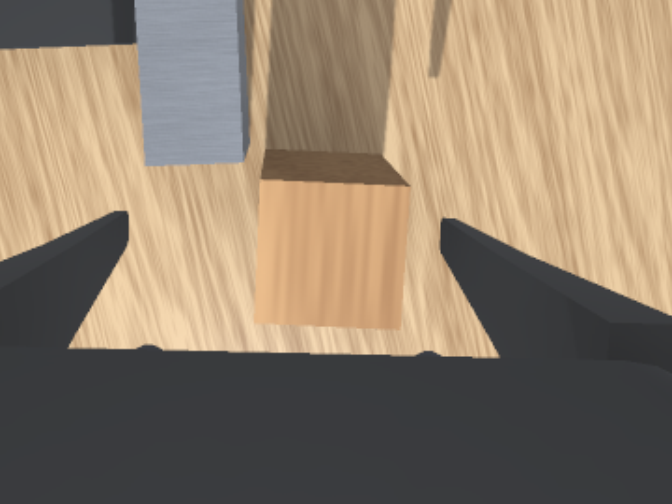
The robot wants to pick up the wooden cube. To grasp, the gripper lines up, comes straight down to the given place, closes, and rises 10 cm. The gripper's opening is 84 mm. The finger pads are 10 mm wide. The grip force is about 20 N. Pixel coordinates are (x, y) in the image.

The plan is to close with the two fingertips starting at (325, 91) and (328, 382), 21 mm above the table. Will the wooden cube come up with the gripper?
Yes
